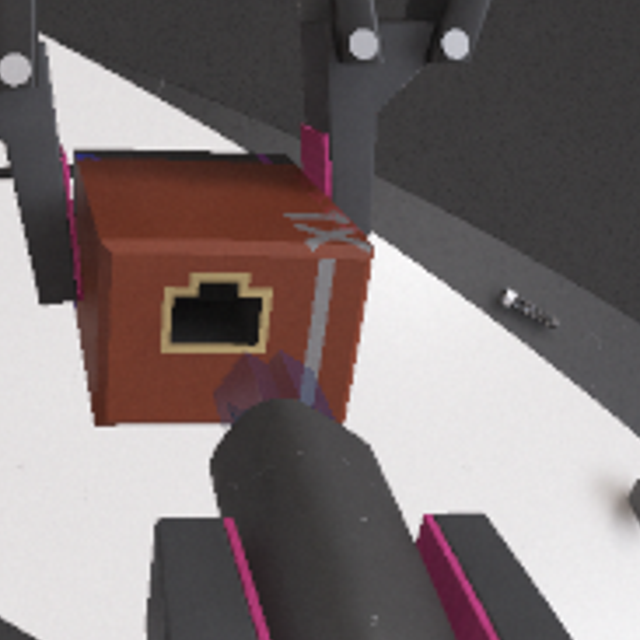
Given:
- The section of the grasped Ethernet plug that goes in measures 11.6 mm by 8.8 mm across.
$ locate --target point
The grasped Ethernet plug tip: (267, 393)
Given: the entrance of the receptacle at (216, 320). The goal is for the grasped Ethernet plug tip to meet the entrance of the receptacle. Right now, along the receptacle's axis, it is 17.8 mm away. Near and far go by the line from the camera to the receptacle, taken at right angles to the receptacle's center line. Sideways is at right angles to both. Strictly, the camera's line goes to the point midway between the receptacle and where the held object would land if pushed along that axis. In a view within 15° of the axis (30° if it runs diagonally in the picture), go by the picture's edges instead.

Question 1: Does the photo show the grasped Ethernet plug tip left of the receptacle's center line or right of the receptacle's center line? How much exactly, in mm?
Right, 2.0 mm
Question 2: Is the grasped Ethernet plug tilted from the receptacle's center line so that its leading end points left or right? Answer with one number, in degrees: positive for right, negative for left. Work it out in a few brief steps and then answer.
Leading end at (267, 393)
30 mm back along its center line: (324, 556)
If it were straight, that would be at (340, 553)
The difference has a component of 15.8 px left
At about 10.66 px/mm, that's 15.8 / 10.66 = 1.5 mm
Its rear end leans asin(1.5 / 30) = 3° that way, so its leading end points right
Answer: 3
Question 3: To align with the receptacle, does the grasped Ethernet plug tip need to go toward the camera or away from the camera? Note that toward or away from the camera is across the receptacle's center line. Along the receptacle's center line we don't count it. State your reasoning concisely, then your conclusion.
Leading end at (267, 393), receptacle at (216, 320)
Gap along the axis ≈ 17.8 mm
Pushed straight in, it lands at (236, 328)
Its miss has a component of 15.4 px away from the camera
Scale that way ≈ 6.68 px/mm
Offset = 15.4 / 6.68 = 2.3 mm
Answer: Toward
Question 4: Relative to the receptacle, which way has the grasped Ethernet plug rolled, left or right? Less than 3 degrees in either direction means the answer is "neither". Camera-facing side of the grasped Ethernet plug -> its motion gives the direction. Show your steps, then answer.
Across its leading end, its midline runs from (246, 421) to (289, 365)
Matched to the receptacle, that would run from (263, 425) to (272, 360)
So it's rolled about 29° right
Answer: Right
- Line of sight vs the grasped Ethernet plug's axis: 32 degrees
